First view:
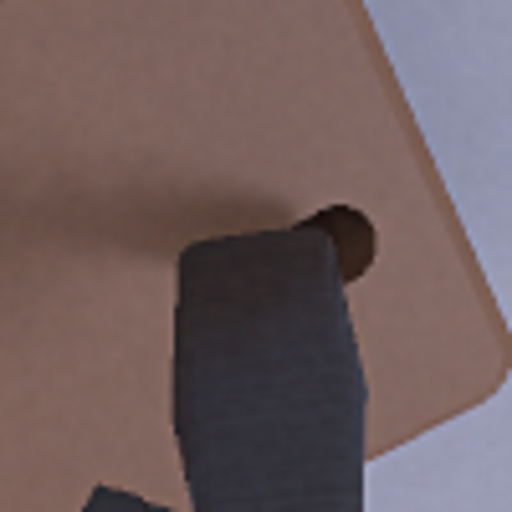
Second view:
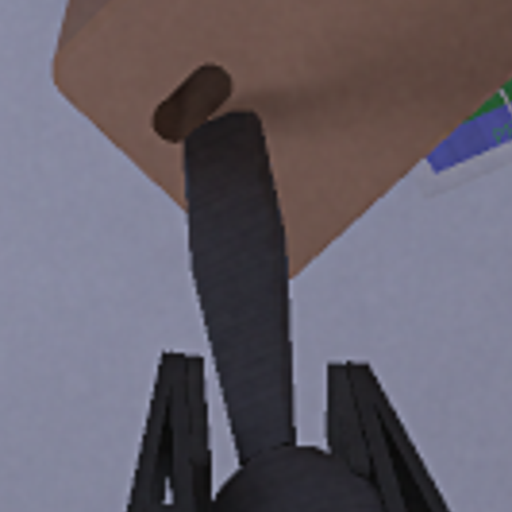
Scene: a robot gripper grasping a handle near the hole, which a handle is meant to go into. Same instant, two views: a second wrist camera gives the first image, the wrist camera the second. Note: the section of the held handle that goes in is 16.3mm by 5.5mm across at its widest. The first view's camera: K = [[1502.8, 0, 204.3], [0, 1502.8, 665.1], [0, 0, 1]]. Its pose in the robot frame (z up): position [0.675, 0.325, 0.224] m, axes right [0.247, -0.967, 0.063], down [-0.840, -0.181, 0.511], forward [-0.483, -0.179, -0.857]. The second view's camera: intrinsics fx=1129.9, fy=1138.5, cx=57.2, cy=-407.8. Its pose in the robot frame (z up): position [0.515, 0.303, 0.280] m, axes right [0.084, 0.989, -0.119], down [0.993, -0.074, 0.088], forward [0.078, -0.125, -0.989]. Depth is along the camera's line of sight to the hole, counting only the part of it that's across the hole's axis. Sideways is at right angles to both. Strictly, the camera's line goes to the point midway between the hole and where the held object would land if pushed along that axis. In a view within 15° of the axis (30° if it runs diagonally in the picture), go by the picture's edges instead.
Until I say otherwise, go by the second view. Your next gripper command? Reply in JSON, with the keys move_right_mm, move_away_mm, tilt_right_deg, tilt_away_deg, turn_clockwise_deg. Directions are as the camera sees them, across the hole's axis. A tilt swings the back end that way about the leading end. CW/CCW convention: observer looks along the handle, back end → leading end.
{"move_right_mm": -5.4, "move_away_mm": -2.0, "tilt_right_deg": -3, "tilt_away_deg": 3, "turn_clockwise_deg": -21}
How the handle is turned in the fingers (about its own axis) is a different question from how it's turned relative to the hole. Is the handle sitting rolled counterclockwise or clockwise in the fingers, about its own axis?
Counterclockwise
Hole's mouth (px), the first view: x=292, y=270
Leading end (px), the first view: x=254, y=248
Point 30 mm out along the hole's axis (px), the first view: x=329, y=364
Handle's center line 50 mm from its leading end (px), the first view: x=272, y=449
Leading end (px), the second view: x=220, y=125
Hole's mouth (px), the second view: x=192, y=103
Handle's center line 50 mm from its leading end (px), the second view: x=244, y=292
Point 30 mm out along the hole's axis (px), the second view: x=192, y=197
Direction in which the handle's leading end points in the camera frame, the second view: [0.07, -0.03, 1.00]
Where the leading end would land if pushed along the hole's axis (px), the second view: x=219, y=114
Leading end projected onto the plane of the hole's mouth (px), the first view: x=251, y=238
